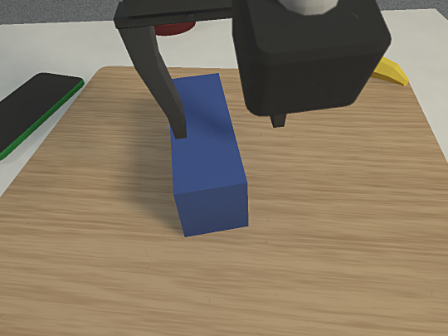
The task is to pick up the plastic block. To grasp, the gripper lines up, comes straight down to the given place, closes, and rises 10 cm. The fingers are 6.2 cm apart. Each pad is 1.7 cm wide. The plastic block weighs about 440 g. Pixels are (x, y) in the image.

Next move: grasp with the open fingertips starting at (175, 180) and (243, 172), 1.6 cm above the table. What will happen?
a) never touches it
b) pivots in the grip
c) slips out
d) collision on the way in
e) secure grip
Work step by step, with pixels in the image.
Way in: clear.
The fingers overlap it by 4.1 cm from their tips.
Width at the pads: 5.5 cm
Once gripped, the pads press on it head-on.
Weight: about 440 g
Center of mass: (203, 144), 3.0 cm horizontally from the middle of where it's gripped
The pads can hold that.
Answer: e
